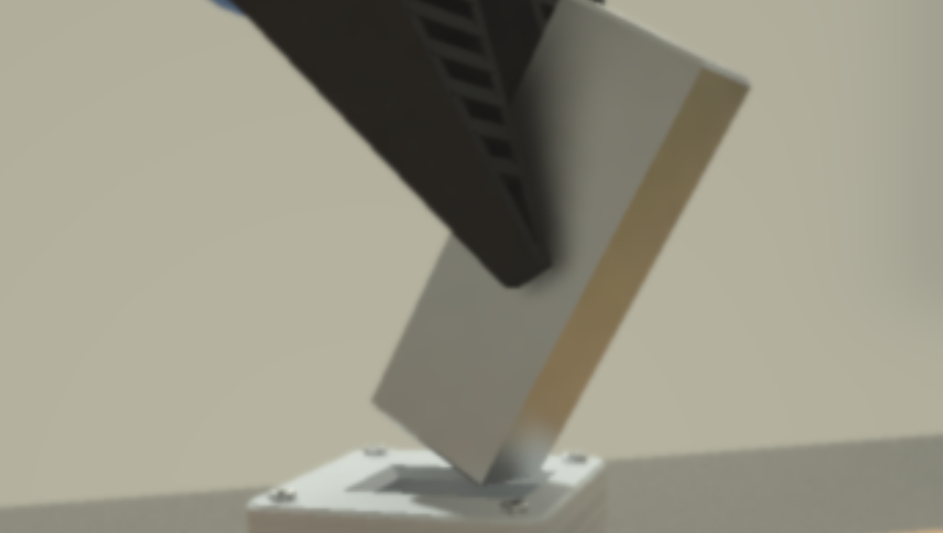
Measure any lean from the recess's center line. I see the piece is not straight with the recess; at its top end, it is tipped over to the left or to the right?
It is tipped to the right.
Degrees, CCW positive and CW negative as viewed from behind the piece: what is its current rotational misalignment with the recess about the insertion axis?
-16.7°
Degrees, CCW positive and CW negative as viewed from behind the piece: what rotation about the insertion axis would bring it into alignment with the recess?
16.7°
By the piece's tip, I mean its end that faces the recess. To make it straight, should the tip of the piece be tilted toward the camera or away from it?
The tip should be tilted 12.2° toward the camera.
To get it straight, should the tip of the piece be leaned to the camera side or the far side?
Lean it 12.2° to the camera side.
